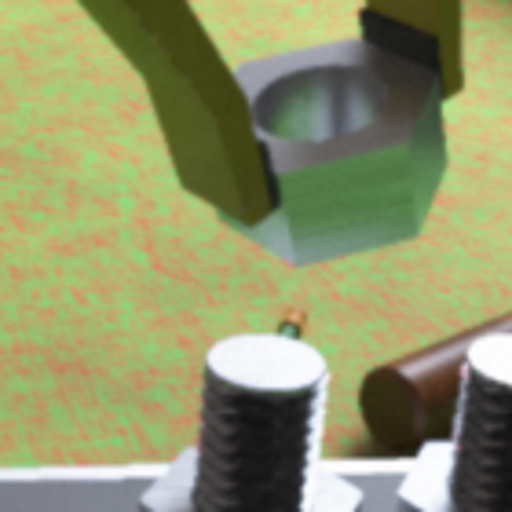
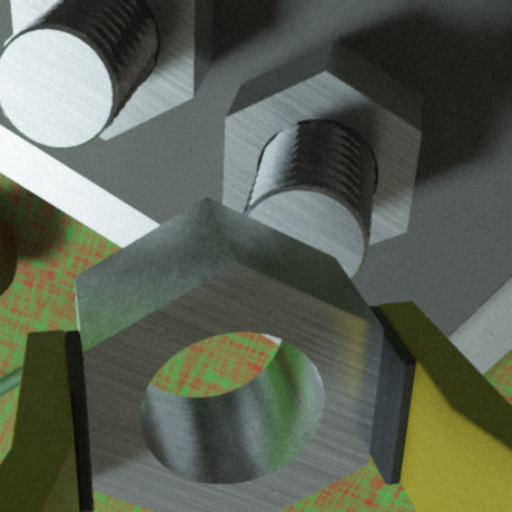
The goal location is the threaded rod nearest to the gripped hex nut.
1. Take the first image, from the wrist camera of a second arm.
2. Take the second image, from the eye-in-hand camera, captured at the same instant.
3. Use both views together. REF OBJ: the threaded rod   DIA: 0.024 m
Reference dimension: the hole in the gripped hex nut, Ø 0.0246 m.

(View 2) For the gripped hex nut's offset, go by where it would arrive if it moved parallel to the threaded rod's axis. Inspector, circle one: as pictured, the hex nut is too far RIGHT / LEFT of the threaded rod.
Left

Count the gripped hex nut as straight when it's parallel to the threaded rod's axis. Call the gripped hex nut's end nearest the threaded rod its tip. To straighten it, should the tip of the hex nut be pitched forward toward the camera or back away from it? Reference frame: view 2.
The tip should be pitched forward toward the camera.

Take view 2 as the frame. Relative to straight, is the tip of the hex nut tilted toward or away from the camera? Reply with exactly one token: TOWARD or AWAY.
AWAY

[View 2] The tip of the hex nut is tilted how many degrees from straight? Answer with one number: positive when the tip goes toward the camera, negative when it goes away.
-8°

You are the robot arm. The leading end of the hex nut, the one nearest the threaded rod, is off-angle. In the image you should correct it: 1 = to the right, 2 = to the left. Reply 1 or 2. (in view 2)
1
